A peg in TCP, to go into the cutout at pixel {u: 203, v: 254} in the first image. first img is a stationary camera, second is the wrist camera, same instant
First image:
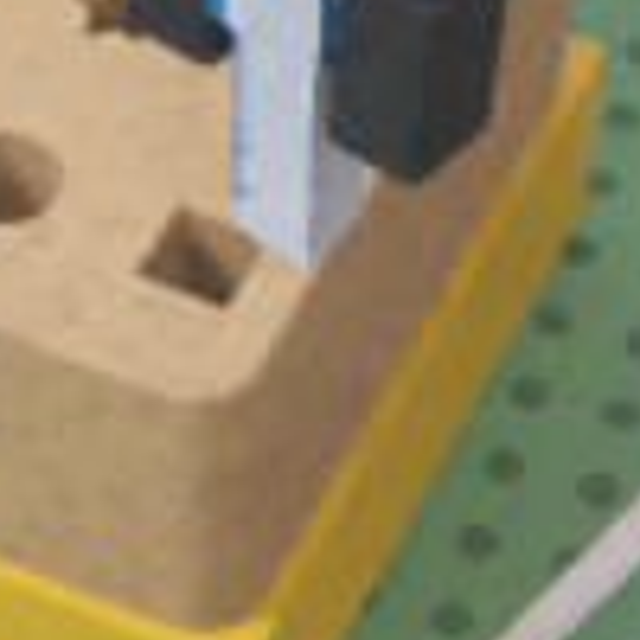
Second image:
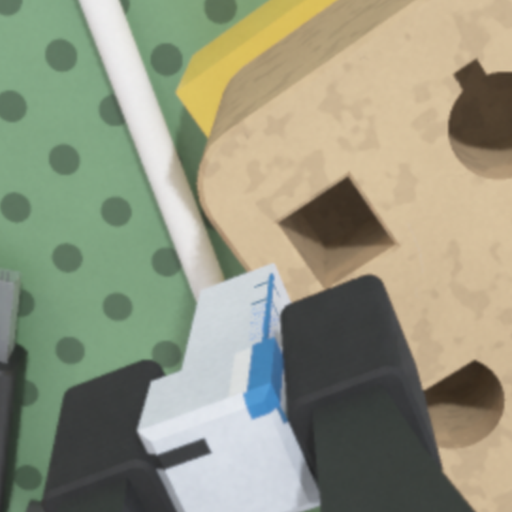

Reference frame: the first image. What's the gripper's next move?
Twist the peg 13° counterclockwise, as seen from its tail end. Shift the peg 9.6 mm left and 5.6 mm to the far side. Then push it straight in.
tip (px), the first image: (299, 221)
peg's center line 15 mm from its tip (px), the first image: (302, 115)
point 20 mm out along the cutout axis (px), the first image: (202, 119)
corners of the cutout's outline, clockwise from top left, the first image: (181, 202), (270, 236), (227, 307), (136, 272)
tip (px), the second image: (252, 311)
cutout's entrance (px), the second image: (336, 235)
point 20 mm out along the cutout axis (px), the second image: (337, 289)
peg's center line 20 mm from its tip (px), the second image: (243, 378)
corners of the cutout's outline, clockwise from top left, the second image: (276, 224), (348, 176), (395, 245), (324, 291)
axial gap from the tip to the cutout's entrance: 11.7 mm
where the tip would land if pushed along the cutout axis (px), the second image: (256, 278)
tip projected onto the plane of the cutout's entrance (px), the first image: (297, 298)
